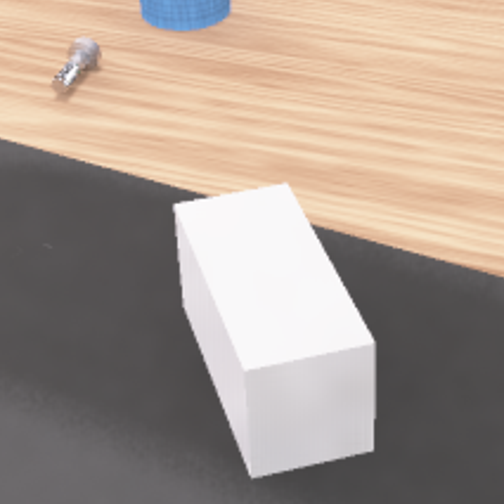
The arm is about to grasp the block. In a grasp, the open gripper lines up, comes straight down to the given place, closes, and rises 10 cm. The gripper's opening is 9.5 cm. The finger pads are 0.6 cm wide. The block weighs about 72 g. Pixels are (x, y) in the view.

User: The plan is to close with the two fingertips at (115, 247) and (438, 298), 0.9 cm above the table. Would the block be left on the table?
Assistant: Yes
